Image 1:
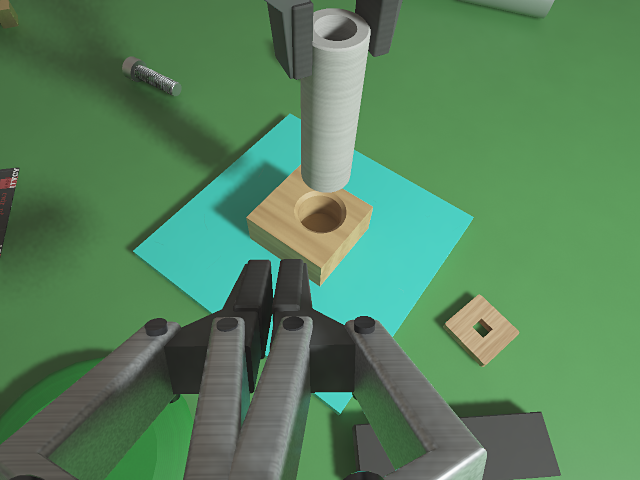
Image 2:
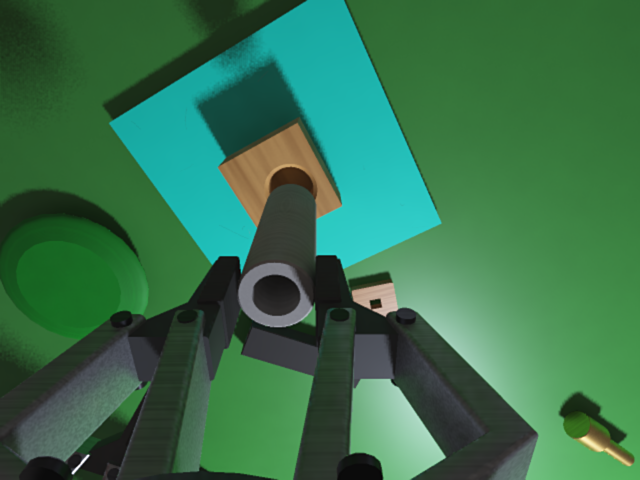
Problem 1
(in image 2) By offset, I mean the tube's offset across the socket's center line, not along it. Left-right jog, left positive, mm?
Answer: 1.8 mm

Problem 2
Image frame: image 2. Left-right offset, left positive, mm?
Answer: -1.8 mm

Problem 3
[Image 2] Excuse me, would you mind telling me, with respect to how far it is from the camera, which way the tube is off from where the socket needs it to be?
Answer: Too near the camera
